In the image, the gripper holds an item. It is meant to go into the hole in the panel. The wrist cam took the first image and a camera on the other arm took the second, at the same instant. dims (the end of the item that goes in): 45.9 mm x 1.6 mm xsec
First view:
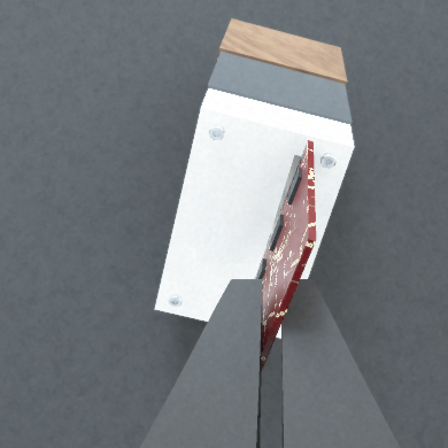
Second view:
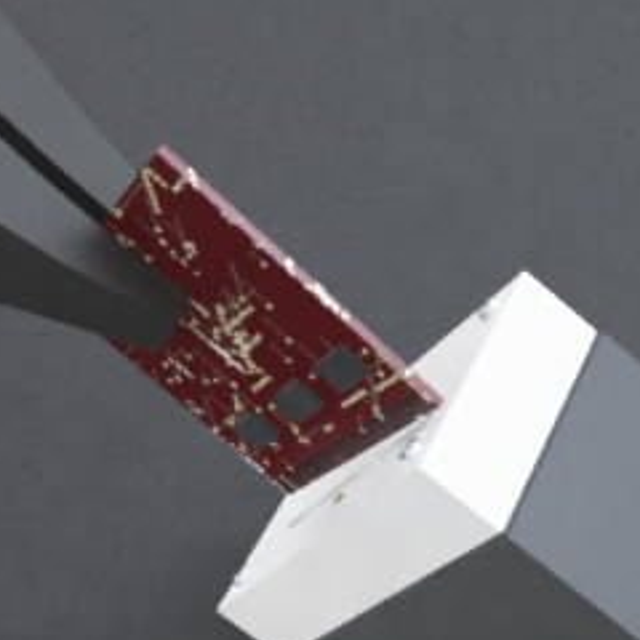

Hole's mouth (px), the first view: [277, 228]
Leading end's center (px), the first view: [282, 213]
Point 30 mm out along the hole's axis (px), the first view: [273, 297]
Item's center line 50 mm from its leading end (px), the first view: [273, 331]
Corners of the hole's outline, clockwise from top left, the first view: [294, 154], [306, 157], [262, 294], [252, 292]
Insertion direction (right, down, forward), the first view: [0.04, -0.42, 0.91]
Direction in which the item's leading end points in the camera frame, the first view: [0.04, -0.36, 0.93]
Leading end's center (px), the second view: [360, 452]
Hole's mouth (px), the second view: [351, 478]
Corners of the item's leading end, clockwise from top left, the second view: [296, 488], [443, 400], [438, 408], [291, 495]
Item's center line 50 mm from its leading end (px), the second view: [103, 228]
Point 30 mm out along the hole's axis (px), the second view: [198, 360]
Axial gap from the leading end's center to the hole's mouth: 2 mm
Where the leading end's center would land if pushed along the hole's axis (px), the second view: [372, 461]
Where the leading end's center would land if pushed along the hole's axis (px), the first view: [282, 209]

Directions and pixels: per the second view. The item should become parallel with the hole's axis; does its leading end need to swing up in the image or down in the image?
Up

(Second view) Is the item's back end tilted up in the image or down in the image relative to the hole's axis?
Up

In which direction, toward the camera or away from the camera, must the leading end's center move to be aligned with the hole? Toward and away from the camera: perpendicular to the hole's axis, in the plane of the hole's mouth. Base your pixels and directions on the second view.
Away

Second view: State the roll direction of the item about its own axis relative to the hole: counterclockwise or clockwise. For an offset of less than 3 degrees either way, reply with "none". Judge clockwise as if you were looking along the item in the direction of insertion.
Clockwise

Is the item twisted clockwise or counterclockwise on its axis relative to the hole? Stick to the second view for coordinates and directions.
Clockwise

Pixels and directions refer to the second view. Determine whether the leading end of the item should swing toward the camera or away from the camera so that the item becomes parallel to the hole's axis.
Toward

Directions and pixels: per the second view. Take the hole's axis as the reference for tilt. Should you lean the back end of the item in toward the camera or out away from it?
away

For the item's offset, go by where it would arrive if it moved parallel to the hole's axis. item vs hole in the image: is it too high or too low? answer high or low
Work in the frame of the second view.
high

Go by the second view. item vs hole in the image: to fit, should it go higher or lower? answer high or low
low

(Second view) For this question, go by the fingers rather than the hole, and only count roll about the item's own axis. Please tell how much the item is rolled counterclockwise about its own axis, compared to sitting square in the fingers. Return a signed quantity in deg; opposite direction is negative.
-19

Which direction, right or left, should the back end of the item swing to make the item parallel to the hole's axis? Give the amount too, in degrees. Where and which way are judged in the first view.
Right, 1 degree

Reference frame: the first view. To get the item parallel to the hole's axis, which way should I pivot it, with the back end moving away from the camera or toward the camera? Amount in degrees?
Away, 4 degrees

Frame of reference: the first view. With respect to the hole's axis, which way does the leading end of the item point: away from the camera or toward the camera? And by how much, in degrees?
Away, 4 degrees

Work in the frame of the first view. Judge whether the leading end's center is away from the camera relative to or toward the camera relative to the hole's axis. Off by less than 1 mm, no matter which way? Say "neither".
Toward

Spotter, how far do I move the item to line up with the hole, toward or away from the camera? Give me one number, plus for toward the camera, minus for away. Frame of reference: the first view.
-6 mm
